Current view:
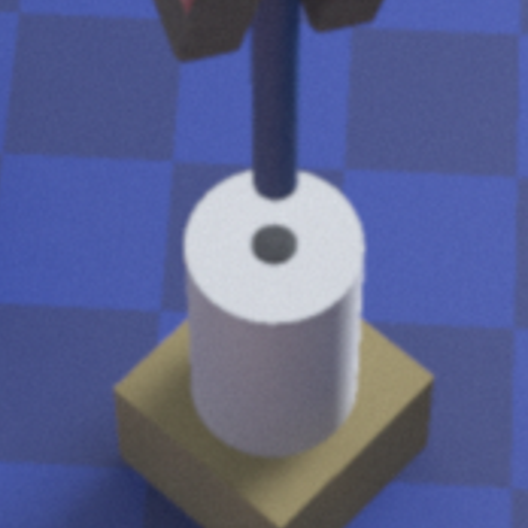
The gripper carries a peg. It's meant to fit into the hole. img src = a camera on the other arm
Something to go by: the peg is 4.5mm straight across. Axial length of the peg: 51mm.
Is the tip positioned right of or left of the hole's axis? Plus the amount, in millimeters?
0.1 mm right
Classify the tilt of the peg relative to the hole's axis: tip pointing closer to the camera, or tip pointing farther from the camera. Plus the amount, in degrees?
0°
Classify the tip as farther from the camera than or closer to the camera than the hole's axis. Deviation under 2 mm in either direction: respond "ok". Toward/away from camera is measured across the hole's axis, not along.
ok
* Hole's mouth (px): (274, 244)
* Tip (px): (275, 181)
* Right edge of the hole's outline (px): (298, 244)
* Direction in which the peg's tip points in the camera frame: [0.03, 0.51, 0.86]
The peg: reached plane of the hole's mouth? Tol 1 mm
No
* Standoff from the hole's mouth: 12.1 mm
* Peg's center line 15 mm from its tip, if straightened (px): (275, 98)
